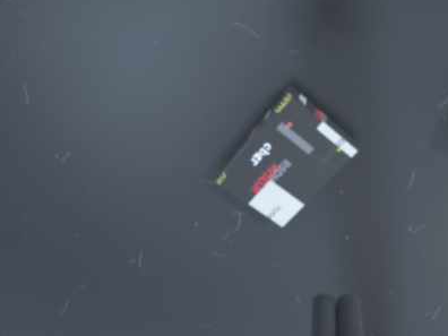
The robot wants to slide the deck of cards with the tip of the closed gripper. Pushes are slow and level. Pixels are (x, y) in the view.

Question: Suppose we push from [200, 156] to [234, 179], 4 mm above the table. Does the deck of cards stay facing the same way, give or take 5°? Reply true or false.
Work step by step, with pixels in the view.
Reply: In the view, it goes mostly right.
The center of mass is at [285, 161].
The push's line passes below the center of mass.
Pushing right, below the center of mass, turns it counterclockwise.
Answer: false
